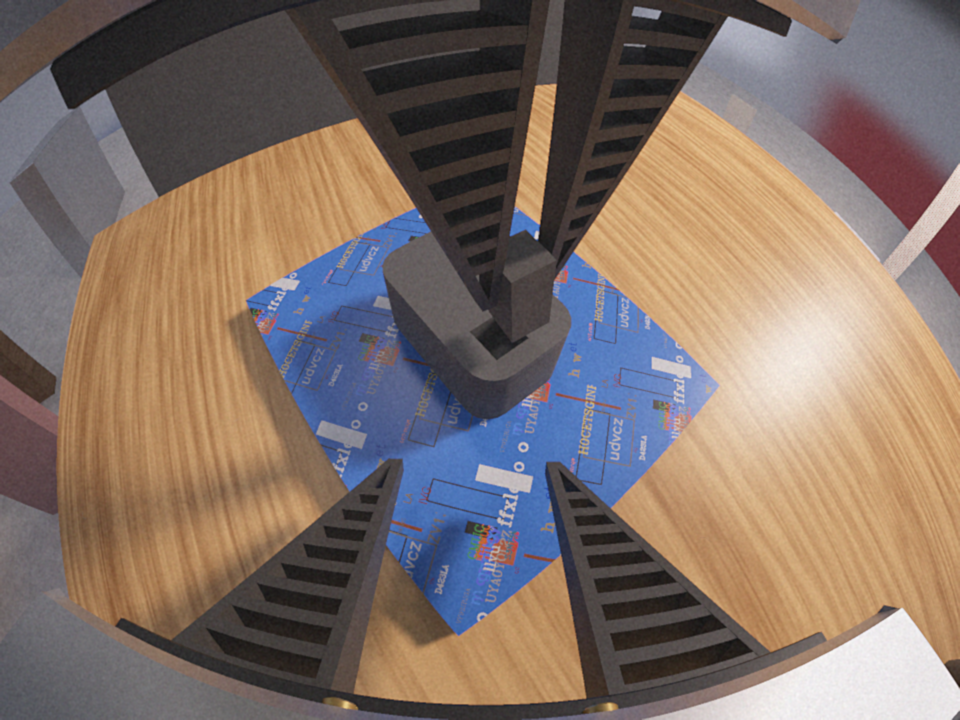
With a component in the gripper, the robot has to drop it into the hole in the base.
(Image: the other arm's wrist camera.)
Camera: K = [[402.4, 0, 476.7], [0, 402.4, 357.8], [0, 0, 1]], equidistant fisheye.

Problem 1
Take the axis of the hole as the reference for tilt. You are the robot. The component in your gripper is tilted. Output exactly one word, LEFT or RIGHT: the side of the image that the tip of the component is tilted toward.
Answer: RIGHT
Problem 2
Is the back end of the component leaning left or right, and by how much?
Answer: Left, 6°
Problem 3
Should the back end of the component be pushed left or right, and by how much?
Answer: Right, 6°
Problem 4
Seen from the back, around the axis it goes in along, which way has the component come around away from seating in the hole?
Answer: Clockwise
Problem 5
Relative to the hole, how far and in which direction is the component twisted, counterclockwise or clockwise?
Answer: It's twisted 8° clockwise.
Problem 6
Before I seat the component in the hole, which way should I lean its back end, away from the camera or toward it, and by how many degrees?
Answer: Away from the camera, by 3 degrees.
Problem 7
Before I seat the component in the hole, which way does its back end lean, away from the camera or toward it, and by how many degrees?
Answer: Toward the camera, by 3 degrees.
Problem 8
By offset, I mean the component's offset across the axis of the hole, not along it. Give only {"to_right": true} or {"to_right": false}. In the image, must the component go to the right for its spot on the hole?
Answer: {"to_right": false}
